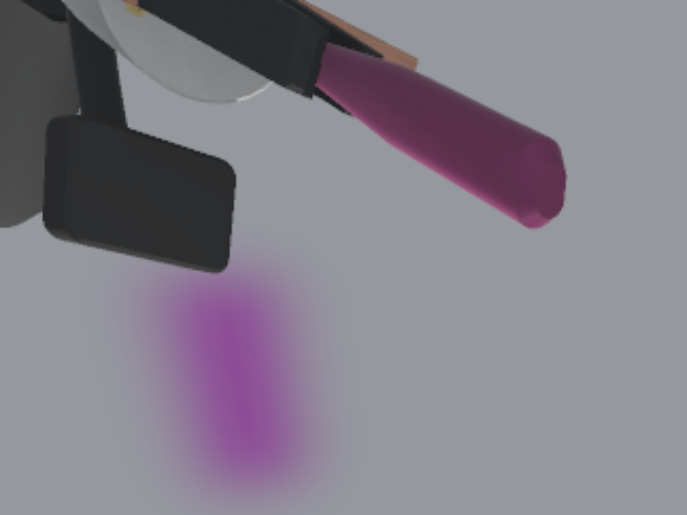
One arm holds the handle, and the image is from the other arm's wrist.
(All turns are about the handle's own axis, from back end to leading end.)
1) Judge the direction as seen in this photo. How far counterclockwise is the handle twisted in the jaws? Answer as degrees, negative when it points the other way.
21

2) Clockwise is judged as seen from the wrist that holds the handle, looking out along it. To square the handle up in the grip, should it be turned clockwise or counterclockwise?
Counterclockwise

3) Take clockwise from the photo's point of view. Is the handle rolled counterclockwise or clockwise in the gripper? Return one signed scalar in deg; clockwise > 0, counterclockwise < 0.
-21

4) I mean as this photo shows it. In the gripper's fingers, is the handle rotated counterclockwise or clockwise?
Counterclockwise

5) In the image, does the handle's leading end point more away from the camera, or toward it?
Toward
